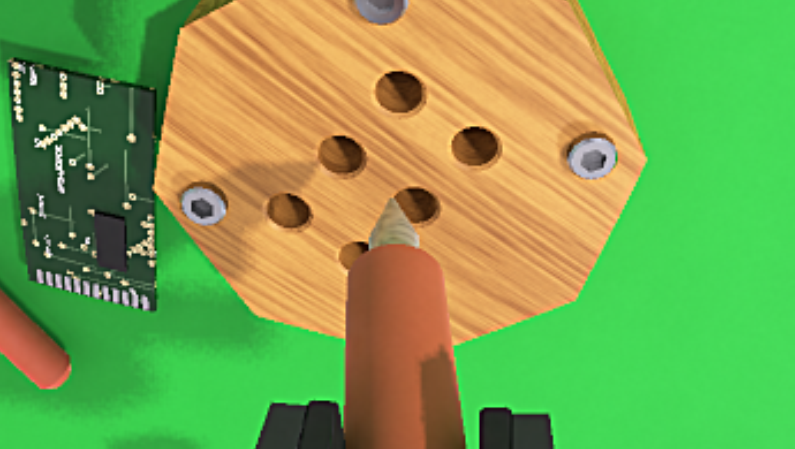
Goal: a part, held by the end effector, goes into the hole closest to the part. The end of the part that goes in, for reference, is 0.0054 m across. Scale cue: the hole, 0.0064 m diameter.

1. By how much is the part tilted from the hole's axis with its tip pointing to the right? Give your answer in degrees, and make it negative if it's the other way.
-5
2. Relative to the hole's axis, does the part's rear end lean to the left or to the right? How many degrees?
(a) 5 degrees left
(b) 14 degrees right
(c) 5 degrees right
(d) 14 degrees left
c
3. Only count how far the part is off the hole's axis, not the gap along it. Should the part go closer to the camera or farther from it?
Closer
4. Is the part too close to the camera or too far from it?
Too far
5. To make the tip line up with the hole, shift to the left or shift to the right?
Left
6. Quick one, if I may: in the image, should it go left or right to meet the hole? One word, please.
left
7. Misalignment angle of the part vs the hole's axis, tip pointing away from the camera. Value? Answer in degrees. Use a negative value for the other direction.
3
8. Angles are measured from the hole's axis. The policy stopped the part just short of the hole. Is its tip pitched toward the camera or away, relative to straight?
Its tip is pitched away from the camera.
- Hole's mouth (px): [398, 94]
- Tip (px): [391, 200]
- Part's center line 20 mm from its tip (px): [397, 312]
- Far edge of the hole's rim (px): [396, 115]
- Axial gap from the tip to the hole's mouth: 18 mm
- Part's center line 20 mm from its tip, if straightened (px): [378, 319]
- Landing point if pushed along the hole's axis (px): [401, 121]
